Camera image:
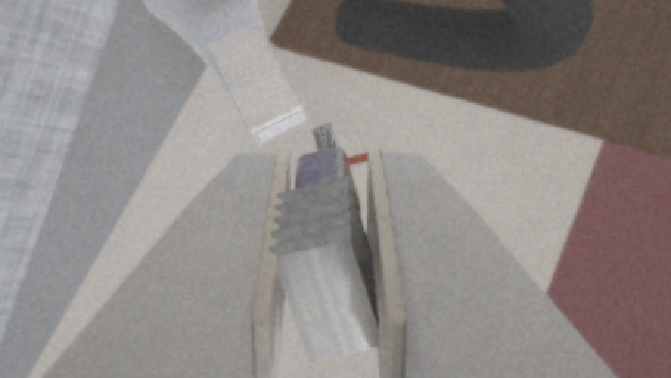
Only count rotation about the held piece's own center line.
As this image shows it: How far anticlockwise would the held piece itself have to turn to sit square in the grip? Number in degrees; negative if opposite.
-16
